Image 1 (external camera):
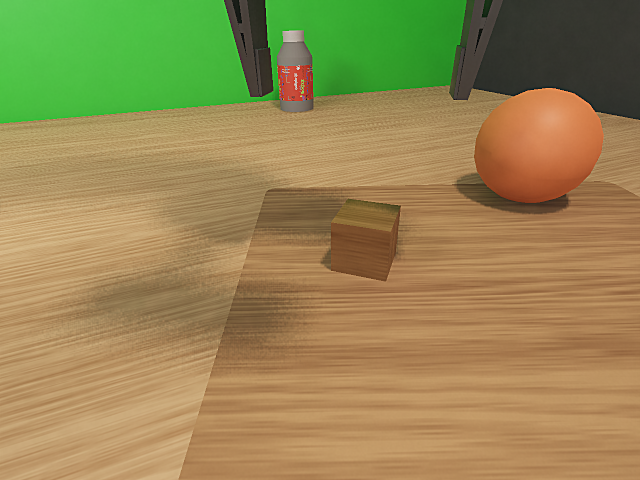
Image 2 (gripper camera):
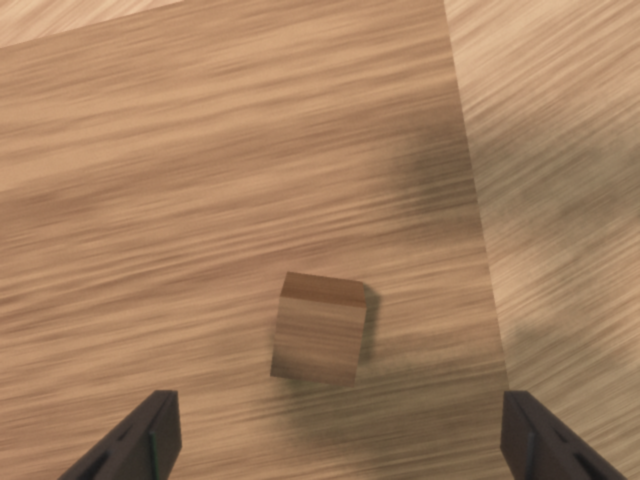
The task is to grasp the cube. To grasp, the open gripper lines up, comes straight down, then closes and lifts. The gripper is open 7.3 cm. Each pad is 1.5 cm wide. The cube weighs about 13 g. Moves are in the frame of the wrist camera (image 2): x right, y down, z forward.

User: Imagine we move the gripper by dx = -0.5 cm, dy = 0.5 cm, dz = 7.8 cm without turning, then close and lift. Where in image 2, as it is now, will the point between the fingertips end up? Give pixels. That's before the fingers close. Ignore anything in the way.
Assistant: (318, 363)

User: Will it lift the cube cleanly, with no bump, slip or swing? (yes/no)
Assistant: yes

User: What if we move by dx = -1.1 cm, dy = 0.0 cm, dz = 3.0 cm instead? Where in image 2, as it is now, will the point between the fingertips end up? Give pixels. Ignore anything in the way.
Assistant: (297, 385)

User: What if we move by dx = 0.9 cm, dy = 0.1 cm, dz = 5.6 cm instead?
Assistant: (361, 366)
